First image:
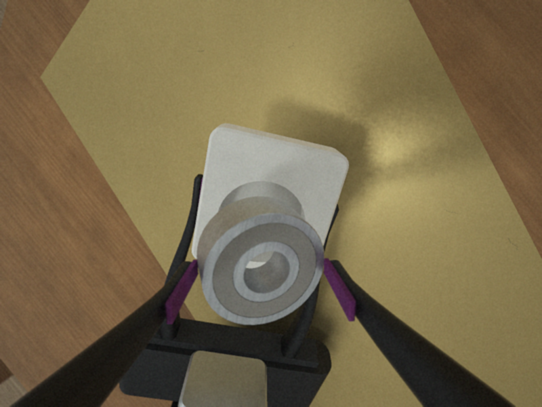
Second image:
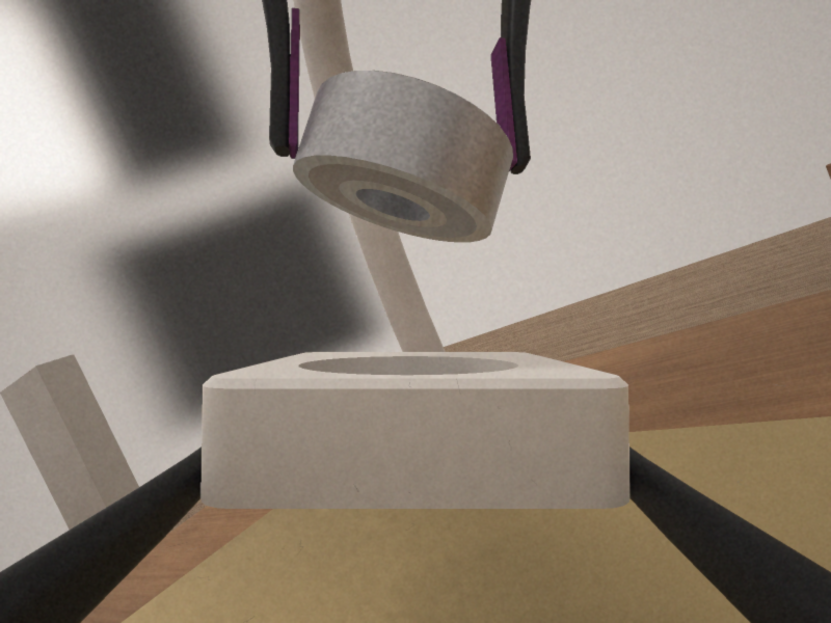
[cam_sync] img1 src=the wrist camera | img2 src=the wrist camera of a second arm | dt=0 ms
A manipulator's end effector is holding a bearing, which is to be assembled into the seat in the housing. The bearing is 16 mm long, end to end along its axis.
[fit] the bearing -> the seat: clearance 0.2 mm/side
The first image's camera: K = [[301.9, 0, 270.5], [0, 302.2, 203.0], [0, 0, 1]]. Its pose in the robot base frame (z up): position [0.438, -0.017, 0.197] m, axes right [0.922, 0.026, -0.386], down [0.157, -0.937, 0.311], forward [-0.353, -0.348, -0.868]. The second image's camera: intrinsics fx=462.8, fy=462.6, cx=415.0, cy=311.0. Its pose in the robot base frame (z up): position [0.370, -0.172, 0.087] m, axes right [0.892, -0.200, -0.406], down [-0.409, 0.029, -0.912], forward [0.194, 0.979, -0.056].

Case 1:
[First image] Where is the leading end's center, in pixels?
[254, 249]

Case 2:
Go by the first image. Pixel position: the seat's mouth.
[261, 223]

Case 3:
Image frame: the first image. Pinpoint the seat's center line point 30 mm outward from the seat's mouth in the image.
[261, 254]

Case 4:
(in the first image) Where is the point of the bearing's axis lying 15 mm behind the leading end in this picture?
[266, 270]

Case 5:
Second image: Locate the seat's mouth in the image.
[408, 363]

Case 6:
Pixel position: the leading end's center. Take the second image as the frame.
[392, 205]

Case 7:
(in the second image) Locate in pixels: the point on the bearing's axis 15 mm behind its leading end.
[412, 140]

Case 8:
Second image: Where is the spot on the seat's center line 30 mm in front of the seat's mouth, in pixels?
[408, 217]

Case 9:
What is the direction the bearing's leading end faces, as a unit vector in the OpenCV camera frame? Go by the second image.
[-0.28, 0.96, -0.08]

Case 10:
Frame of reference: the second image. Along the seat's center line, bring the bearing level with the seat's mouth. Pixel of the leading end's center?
[392, 362]

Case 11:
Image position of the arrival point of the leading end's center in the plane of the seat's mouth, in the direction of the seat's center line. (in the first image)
[255, 216]

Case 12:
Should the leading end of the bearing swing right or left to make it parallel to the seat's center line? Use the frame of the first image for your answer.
right

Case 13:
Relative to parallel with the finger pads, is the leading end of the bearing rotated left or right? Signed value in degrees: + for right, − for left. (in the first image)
-17

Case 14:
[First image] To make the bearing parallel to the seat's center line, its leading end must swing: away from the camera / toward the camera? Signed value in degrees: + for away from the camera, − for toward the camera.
0

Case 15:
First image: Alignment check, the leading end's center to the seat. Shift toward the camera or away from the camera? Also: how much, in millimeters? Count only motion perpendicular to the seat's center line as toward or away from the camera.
away, 4 mm

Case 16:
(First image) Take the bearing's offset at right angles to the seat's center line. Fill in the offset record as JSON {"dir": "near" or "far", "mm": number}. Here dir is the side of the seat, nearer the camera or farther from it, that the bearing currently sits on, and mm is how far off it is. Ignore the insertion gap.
{"dir": "near", "mm": 4}
